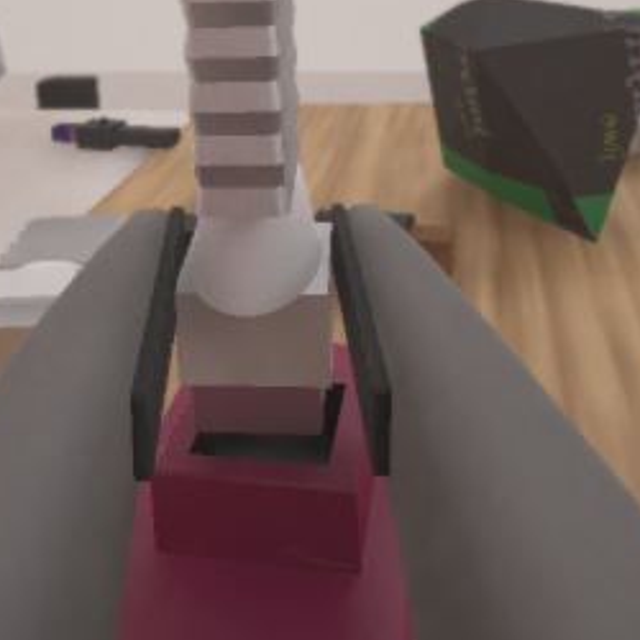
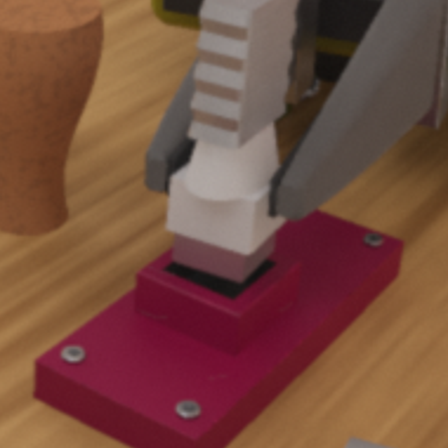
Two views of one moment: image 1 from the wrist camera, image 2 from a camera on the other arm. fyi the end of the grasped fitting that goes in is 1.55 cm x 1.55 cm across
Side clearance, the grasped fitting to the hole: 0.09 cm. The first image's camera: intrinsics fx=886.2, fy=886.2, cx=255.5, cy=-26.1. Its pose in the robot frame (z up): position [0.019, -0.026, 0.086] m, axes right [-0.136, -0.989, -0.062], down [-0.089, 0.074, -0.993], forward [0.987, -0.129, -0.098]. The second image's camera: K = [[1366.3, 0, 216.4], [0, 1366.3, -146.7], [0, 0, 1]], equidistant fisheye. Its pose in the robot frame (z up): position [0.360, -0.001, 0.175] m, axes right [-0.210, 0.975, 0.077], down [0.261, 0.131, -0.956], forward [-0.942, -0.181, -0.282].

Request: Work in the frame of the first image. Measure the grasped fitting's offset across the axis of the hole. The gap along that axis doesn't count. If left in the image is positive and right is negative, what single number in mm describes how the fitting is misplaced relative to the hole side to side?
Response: +0.6 mm

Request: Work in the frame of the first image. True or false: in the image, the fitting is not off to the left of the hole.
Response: False

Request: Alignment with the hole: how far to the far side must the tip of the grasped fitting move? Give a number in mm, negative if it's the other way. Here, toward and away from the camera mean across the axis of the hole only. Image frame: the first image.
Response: -0.5

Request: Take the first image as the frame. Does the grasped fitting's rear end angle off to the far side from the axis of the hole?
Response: No

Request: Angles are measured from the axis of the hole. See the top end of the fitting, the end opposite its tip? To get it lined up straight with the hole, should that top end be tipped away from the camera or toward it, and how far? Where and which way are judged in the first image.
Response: Away from the camera, 4 degrees.

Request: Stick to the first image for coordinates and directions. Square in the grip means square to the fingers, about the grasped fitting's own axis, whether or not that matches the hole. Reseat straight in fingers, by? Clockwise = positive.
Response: -6°

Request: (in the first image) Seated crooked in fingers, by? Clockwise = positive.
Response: +6°

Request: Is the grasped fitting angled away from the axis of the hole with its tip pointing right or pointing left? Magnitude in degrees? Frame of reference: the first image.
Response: 0°

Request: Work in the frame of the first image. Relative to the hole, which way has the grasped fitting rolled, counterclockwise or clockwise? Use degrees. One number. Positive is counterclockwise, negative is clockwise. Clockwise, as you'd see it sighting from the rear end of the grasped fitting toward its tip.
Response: 6
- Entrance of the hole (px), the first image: (271, 416)
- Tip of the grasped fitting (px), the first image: (265, 394)
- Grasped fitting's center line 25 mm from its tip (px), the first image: (254, 213)
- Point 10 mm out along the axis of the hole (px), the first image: (266, 342)
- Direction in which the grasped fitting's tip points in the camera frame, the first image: [0.05, 0.98, 0.17]
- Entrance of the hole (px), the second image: (220, 266)
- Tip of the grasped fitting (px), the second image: (223, 257)
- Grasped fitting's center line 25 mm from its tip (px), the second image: (235, 147)
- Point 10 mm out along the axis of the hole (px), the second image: (224, 225)
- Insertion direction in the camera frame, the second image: [-0.08, 0.96, 0.28]
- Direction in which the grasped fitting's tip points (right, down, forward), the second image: [-0.09, 0.97, 0.21]
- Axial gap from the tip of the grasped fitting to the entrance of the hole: 2.8 mm
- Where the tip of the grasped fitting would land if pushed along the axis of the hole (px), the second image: (222, 268)
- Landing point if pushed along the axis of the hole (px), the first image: (266, 414)

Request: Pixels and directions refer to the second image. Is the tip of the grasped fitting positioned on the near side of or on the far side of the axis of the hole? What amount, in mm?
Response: 0.7 mm to the near side
